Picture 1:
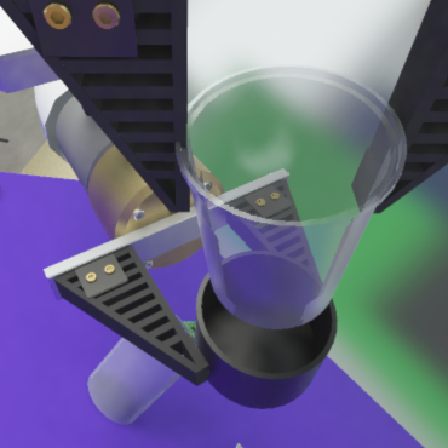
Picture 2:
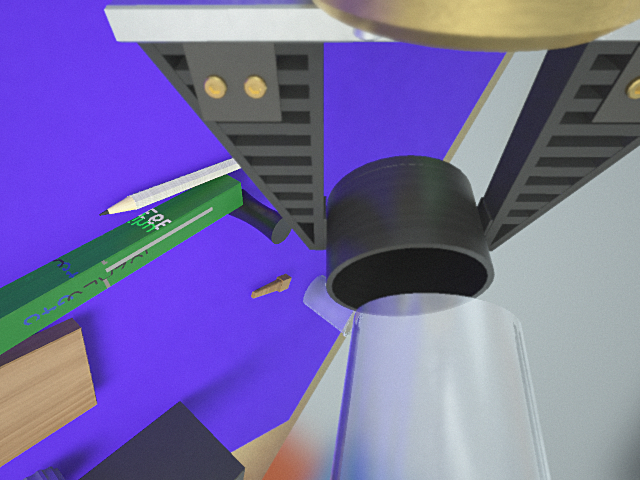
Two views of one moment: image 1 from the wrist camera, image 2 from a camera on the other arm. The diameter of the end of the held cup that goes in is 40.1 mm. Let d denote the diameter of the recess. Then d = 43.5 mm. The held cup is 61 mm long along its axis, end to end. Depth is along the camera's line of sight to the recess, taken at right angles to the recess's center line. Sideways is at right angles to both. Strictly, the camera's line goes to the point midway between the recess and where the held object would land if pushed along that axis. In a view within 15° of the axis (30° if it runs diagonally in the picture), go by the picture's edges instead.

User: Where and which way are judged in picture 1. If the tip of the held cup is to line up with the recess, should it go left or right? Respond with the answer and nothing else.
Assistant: right
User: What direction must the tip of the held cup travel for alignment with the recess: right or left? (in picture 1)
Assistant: right
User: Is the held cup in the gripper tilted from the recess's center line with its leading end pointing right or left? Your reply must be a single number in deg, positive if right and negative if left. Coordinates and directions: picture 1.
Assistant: 4
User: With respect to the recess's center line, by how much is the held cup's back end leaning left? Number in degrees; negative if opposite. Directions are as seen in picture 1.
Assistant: 4
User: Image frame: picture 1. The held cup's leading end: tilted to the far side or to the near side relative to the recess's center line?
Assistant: far side
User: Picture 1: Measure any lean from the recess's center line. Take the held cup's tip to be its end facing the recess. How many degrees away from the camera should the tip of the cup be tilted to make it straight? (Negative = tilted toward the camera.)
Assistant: -6°
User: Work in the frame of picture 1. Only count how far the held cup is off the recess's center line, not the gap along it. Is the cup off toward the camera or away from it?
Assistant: away
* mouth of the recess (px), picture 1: (265, 307)
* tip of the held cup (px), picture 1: (271, 268)
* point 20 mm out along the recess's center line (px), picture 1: (274, 276)
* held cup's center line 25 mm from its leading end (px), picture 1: (276, 226)
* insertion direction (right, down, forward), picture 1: [0.00, 0.67, 0.74]
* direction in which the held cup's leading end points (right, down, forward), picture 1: [0.11, 0.61, 0.79]
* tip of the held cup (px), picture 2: (432, 326)
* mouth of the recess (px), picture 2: (406, 286)
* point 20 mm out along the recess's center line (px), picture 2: (415, 357)
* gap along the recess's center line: 14 mm
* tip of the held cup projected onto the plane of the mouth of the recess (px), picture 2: (424, 278)
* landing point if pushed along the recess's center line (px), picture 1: (265, 290)
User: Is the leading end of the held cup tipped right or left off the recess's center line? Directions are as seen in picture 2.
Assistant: right
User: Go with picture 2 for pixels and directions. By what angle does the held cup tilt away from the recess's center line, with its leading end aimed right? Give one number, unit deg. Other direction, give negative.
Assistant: 7
